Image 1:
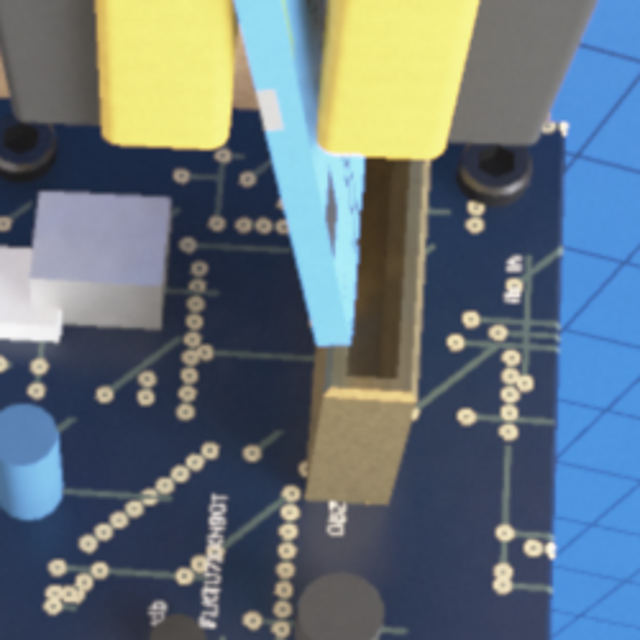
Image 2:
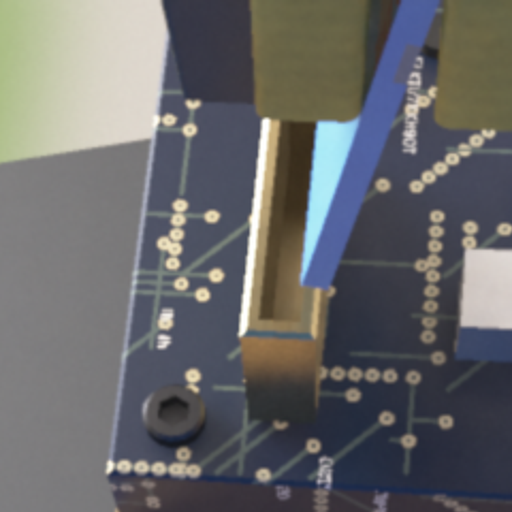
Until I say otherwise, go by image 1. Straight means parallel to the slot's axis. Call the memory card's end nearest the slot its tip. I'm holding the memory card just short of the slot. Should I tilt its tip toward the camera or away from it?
Toward the camera.

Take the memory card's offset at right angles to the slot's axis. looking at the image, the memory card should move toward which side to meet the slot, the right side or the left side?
the right side

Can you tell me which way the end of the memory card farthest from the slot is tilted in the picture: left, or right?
Left

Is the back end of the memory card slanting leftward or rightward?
It slants leftward.

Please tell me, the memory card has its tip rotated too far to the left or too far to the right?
Too far to the right.
